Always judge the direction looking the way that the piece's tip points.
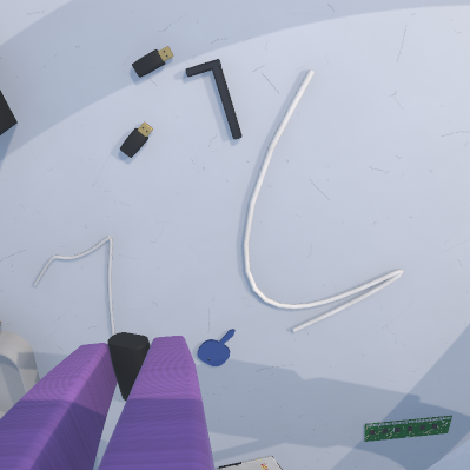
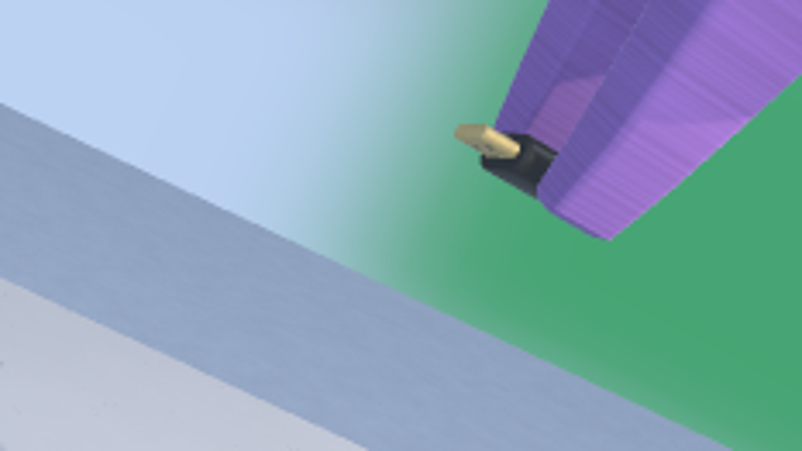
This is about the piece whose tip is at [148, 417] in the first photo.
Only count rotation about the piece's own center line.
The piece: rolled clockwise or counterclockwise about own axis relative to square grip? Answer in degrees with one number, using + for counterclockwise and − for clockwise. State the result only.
-26
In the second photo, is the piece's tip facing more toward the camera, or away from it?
toward
